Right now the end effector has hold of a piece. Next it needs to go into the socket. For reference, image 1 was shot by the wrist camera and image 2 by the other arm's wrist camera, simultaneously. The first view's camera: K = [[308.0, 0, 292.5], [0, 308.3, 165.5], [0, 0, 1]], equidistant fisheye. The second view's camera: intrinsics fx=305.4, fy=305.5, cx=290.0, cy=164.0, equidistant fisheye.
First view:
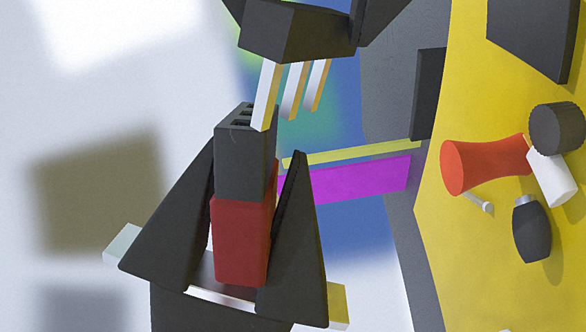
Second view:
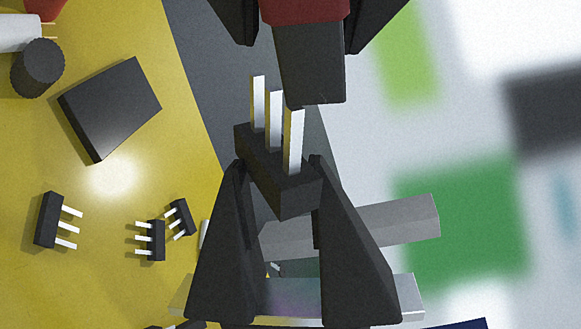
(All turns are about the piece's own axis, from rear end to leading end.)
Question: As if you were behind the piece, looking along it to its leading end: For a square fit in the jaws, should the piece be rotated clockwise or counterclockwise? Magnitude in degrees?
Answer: Counterclockwise, 33 degrees
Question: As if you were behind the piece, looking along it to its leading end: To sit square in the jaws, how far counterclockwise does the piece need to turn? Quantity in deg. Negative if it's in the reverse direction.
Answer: 33
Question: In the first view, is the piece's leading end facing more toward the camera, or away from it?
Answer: Away
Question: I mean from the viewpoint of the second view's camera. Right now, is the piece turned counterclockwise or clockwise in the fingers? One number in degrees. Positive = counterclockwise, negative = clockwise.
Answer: 33
